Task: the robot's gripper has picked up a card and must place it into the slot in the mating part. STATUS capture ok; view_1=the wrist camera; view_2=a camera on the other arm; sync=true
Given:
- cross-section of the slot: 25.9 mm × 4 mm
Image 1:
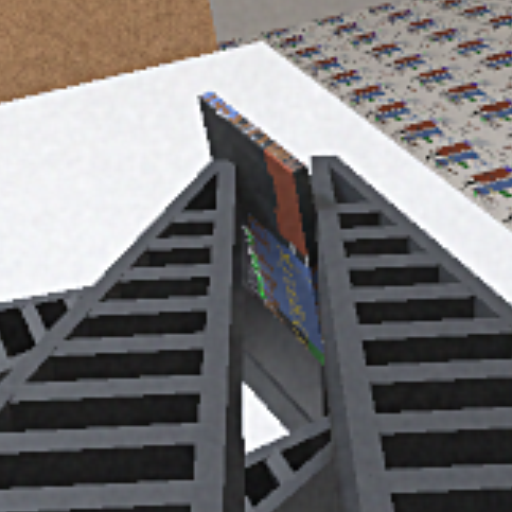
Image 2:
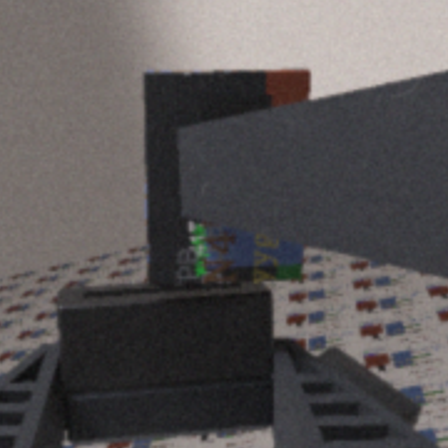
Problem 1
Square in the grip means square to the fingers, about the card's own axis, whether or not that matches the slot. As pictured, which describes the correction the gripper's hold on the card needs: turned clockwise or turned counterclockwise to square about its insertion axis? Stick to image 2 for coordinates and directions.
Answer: It needs to be turned clockwise.

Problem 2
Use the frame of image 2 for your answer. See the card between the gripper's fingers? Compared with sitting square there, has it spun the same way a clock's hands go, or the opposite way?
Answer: It has spun the opposite way to a clock's hands, by 30°.

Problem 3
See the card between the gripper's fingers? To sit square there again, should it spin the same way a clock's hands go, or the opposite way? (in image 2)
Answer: It should spin the same way as a clock's hands, by 30°.

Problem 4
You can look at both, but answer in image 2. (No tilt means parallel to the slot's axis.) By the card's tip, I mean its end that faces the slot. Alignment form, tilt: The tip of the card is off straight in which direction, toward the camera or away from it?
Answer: The tip is off straight by 6° away from the camera.

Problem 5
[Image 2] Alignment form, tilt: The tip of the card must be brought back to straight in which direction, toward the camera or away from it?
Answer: The tip must be brought back 6° toward the camera.

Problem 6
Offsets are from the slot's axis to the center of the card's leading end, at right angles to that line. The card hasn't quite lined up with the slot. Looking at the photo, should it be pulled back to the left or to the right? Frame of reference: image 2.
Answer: It should be pulled back to the left.

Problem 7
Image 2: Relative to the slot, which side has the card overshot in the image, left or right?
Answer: Right

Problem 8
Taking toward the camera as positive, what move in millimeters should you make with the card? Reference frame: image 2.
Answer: -6 mm

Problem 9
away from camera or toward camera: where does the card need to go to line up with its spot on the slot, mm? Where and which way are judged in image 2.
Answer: away from camera, 6 mm

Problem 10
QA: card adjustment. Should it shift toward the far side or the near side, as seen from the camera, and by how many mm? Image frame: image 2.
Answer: Far side, 6 mm

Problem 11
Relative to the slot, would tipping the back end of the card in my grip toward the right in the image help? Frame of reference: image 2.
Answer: No

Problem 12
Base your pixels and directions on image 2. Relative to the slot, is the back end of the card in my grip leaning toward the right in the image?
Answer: Yes

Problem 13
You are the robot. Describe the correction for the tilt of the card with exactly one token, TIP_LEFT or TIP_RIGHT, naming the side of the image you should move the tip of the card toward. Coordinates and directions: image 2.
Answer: TIP_RIGHT
